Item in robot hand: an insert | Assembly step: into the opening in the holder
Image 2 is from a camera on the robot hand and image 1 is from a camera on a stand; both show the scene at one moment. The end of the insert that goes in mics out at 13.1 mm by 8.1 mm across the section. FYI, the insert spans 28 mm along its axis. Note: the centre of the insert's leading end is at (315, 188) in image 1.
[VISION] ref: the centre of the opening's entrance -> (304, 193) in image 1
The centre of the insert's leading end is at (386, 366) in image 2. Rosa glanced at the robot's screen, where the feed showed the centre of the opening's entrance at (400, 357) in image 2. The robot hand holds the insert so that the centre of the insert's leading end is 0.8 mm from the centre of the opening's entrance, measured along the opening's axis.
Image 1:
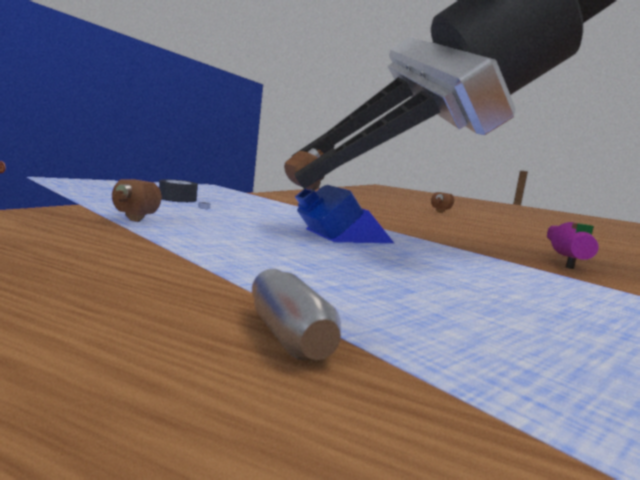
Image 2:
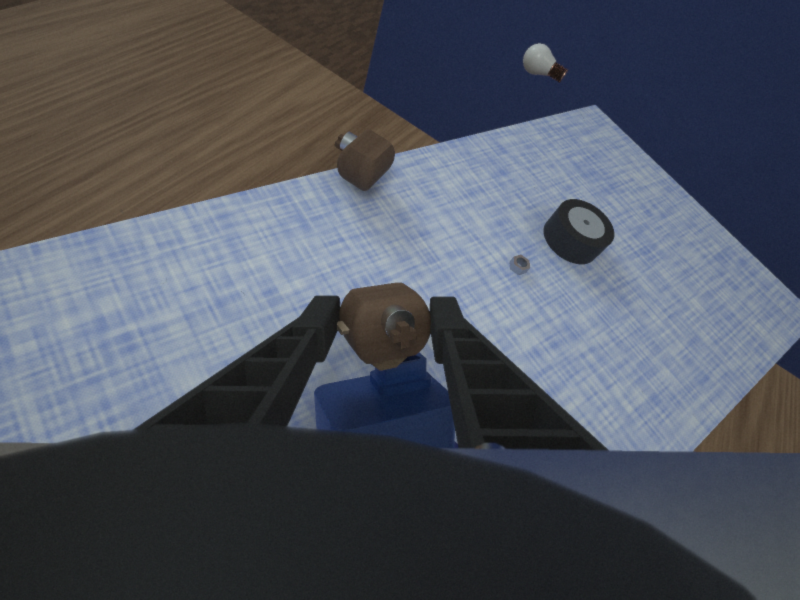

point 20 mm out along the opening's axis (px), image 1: (290, 173)
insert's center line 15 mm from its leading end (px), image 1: (305, 172)
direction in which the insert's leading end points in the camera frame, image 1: [0.48, 0.73, 0.48]
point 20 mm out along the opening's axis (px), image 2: (400, 306)
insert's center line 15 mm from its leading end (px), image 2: (384, 327)
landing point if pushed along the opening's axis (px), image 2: (386, 368)
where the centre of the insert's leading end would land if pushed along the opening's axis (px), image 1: (316, 189)
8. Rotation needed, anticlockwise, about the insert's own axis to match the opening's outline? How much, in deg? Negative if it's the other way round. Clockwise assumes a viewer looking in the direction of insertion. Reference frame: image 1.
1
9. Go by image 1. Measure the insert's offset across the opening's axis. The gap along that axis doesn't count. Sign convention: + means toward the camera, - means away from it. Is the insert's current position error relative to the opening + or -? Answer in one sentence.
The error is +.
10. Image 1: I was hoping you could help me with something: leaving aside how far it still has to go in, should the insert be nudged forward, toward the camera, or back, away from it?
back
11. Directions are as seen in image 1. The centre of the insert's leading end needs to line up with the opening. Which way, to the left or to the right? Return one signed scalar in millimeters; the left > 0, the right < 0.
9.3
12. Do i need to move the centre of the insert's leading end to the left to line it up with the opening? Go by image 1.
yes
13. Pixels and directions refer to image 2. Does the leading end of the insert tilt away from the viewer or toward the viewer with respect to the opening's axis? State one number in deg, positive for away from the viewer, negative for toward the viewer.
2
